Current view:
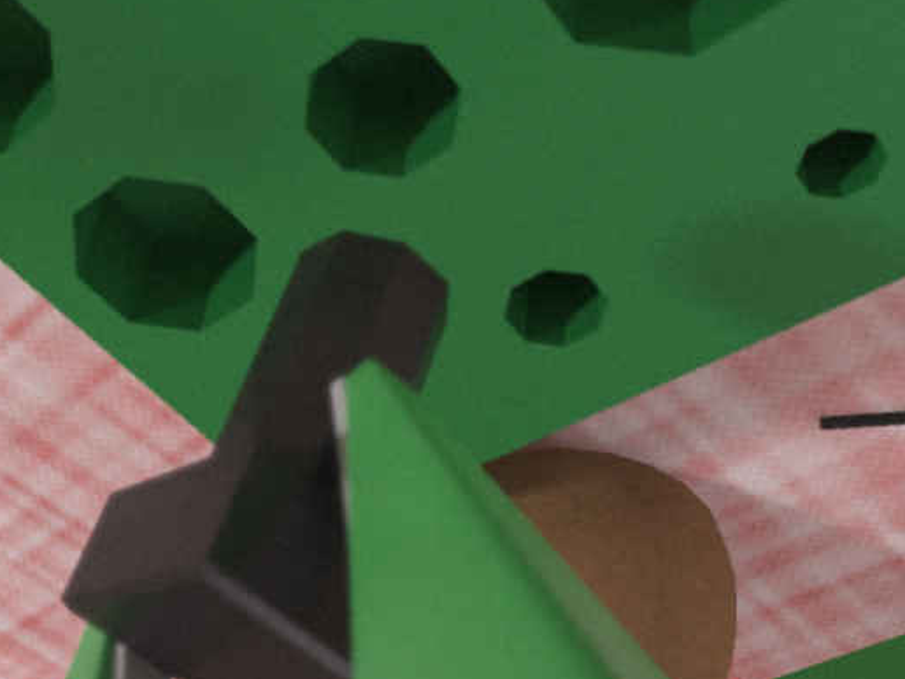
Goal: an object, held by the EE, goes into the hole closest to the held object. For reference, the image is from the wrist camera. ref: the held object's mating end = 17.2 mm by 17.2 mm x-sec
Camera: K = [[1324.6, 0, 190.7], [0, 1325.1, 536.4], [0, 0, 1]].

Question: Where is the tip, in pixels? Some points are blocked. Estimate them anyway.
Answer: [374, 287]
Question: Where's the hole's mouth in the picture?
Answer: [382, 110]
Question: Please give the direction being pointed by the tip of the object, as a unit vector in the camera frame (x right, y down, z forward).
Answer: [0.37, -0.83, 0.42]
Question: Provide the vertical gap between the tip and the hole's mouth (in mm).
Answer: 28
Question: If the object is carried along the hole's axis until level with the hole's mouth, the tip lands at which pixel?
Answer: [395, 143]
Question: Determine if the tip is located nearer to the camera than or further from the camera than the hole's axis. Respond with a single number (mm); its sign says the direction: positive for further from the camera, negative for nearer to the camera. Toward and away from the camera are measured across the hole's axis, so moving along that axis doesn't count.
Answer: 4
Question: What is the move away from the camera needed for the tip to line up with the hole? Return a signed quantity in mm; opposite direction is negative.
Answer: -4
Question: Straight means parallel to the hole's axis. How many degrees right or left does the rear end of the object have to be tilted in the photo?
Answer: 11° right.
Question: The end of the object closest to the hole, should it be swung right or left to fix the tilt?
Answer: It should be swung left.
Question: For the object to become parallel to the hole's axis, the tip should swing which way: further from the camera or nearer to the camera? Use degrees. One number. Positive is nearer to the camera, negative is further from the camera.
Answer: -12
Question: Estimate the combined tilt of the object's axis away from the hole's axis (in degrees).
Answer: 16
